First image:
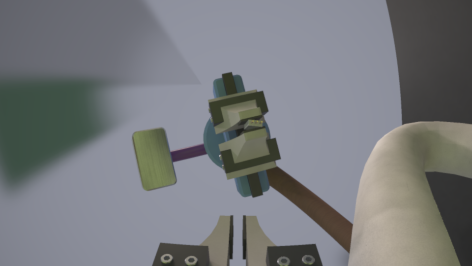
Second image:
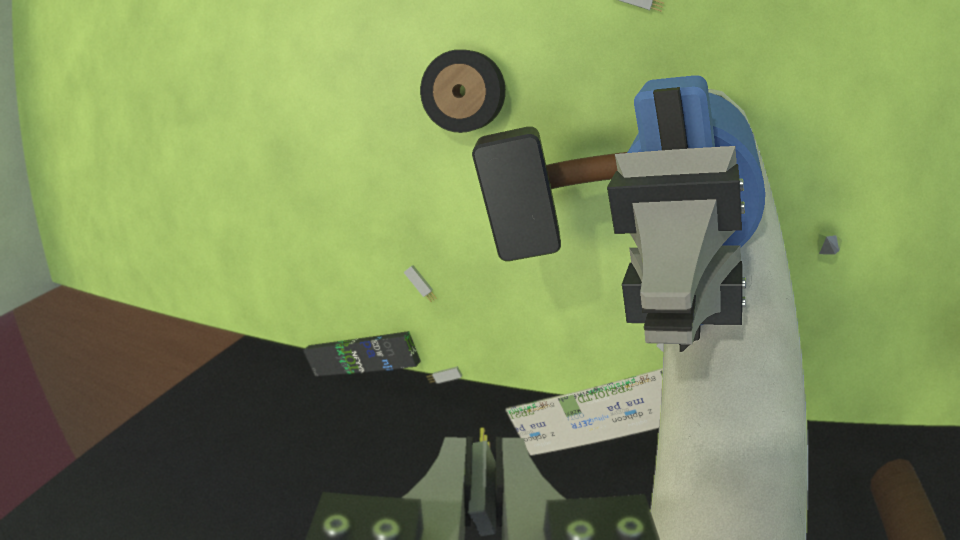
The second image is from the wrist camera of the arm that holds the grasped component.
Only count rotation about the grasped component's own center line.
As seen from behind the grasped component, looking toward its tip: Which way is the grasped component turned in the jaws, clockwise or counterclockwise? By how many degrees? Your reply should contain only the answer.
counterclockwise, 18°
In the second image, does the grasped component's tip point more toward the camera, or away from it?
away
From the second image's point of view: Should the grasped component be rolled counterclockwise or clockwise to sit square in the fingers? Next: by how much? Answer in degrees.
clockwise, 18°
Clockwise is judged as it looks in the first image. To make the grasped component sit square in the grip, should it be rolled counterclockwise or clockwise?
counterclockwise
